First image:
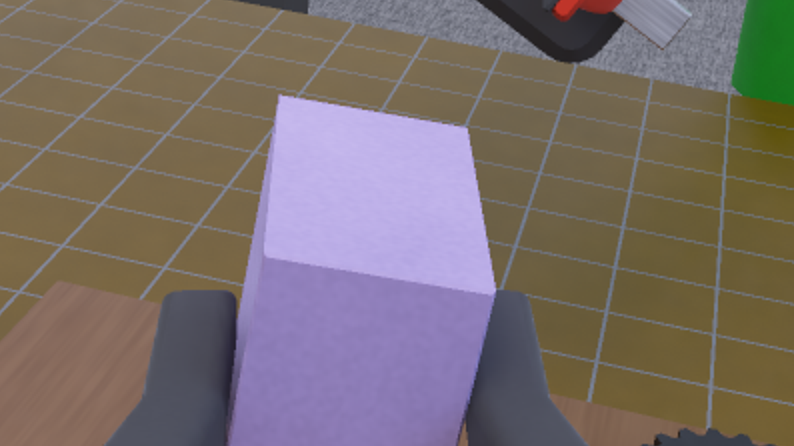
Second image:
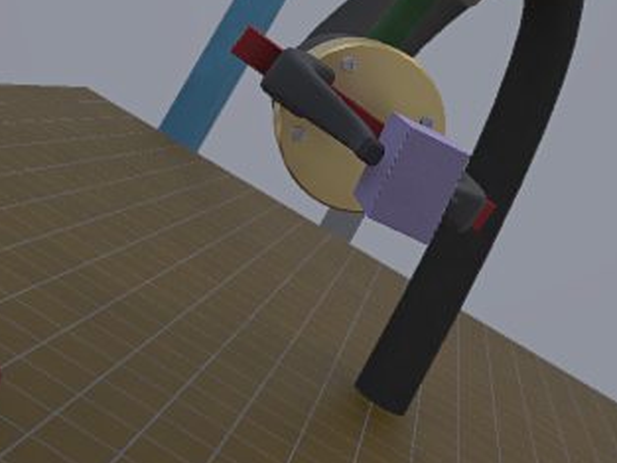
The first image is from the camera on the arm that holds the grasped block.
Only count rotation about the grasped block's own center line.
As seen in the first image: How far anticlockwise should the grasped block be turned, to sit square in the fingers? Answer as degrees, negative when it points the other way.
11

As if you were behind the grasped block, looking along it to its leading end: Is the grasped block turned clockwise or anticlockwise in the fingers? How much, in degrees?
Clockwise, 11°
